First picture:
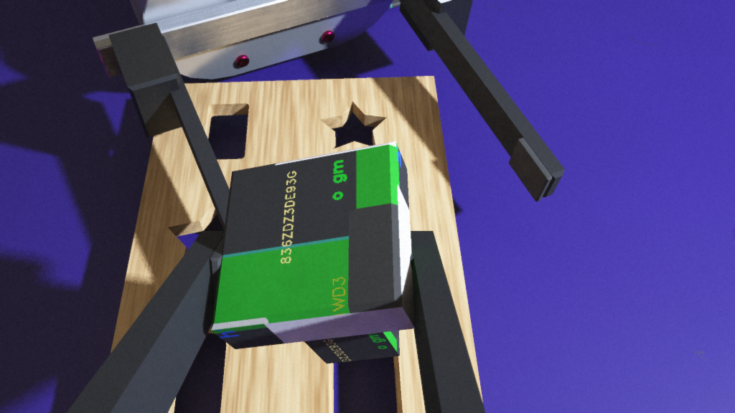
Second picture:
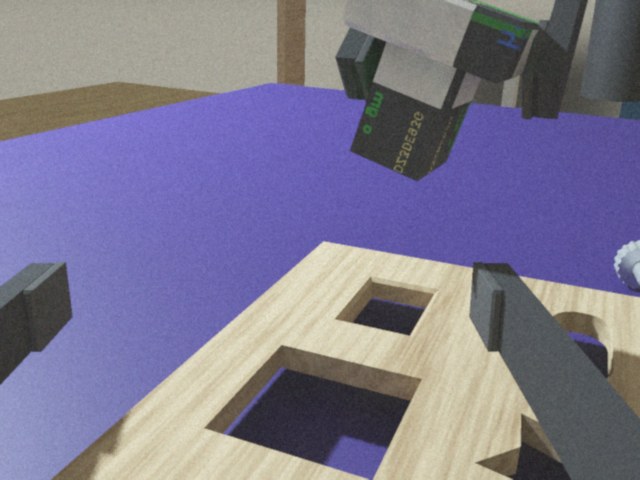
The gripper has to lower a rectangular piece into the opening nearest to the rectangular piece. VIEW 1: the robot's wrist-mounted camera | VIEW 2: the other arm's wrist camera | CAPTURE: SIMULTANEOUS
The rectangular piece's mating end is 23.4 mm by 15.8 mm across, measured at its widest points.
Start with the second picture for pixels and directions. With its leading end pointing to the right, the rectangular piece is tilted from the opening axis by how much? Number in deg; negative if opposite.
-16
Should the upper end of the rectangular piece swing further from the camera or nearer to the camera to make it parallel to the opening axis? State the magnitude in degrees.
2° further
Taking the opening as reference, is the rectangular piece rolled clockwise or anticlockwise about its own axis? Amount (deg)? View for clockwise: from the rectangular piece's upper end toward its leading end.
3° clockwise
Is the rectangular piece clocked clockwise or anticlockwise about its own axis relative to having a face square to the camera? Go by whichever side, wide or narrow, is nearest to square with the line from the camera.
Clockwise
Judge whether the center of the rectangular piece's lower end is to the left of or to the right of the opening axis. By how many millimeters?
0 mm
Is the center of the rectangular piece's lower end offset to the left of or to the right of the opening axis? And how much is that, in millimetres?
0 mm
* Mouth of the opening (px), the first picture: (364, 371)
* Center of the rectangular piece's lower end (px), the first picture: (362, 307)
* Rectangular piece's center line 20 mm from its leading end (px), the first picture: (332, 266)
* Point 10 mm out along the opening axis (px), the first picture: (363, 356)
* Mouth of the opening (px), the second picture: (389, 303)
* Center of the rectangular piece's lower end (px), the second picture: (400, 156)
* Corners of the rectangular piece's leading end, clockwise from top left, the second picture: (349, 151), (386, 135), (446, 161), (417, 181)
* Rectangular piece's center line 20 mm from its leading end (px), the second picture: (433, 69)
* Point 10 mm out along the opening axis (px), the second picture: (392, 265)
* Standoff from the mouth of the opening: 36 mm
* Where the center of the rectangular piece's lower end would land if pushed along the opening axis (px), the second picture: (390, 303)
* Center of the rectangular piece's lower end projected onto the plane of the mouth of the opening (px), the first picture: (363, 371)
